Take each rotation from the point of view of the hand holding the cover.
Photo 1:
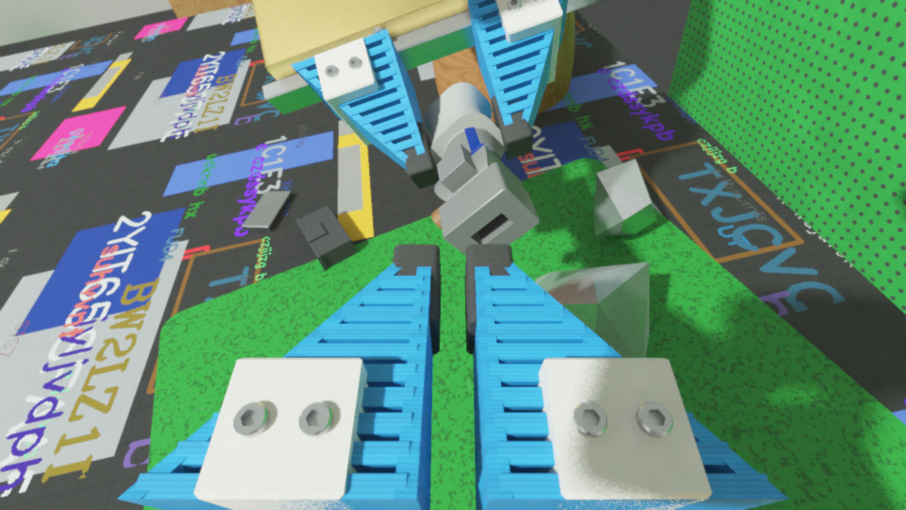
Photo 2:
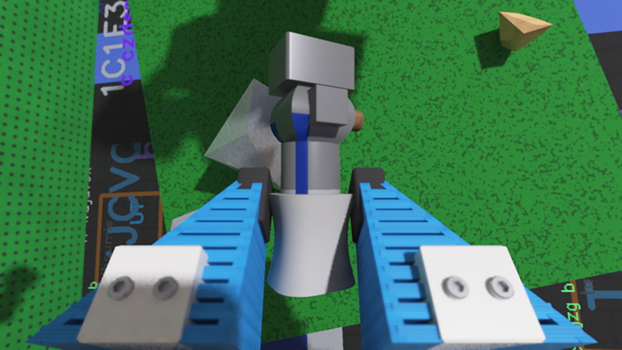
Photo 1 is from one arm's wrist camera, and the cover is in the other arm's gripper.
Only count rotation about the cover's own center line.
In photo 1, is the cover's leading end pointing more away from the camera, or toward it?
toward

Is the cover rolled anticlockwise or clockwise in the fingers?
clockwise
